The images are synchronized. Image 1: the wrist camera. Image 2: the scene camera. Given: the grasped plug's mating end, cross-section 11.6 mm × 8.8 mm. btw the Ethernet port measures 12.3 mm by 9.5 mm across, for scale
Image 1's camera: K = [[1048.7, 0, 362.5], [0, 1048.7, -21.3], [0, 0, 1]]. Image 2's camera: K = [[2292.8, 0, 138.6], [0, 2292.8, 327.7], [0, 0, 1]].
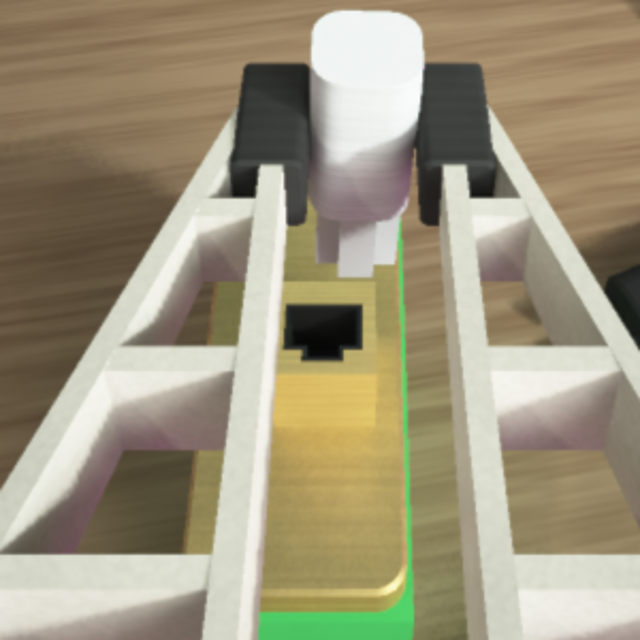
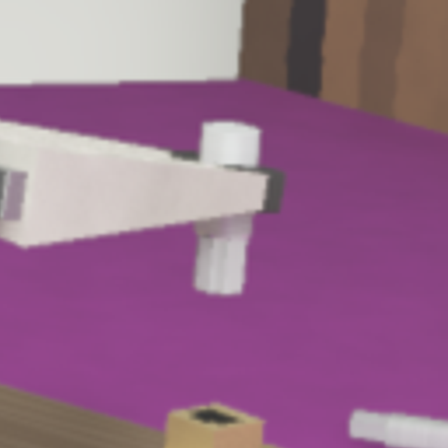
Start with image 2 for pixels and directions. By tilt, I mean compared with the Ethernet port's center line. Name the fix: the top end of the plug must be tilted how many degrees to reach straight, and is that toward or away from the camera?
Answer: 2 degrees away from the camera
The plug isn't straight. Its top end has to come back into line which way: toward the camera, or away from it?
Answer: away
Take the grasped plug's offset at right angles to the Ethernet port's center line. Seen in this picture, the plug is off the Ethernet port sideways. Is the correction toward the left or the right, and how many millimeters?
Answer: Toward the right, 2.0 mm
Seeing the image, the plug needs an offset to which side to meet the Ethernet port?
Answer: The right
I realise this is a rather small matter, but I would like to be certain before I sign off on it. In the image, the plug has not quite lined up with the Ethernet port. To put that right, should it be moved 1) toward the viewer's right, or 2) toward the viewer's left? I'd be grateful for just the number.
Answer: 1
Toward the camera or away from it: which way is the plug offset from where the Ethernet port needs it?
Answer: Toward
